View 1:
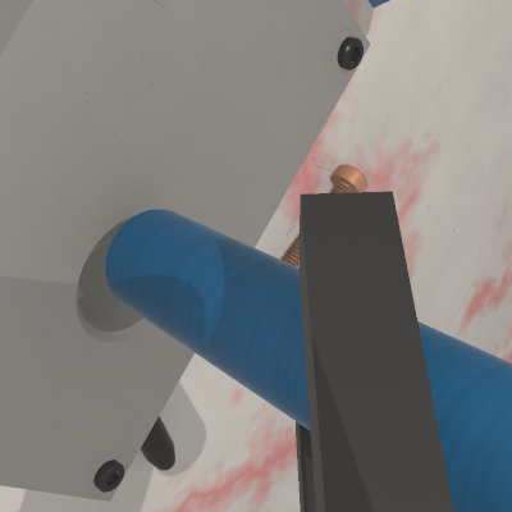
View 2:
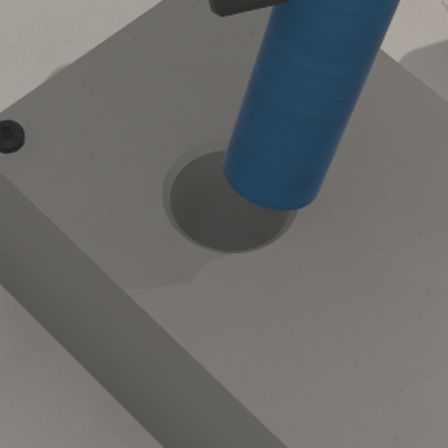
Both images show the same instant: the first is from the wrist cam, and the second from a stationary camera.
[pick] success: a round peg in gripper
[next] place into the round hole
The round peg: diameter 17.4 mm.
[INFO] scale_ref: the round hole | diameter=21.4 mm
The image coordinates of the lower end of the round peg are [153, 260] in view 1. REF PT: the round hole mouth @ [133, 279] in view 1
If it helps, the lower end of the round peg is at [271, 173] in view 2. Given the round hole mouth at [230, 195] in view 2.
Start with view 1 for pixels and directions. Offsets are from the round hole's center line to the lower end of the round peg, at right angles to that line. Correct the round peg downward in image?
Yes
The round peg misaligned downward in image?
No
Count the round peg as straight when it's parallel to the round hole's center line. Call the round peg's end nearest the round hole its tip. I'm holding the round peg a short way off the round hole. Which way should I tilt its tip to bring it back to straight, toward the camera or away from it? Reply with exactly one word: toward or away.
toward
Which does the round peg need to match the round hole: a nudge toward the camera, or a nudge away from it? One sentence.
It needs a nudge away from the camera.
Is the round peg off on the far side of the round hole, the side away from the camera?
No
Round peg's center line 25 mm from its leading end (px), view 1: [240, 309]
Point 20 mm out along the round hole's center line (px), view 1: [214, 327]
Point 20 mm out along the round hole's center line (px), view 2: [238, 121]
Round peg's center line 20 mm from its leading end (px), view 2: [306, 81]
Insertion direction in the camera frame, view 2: [-0.02, 0.42, 0.91]
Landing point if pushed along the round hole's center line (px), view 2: [268, 195]
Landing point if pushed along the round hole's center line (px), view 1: [129, 247]
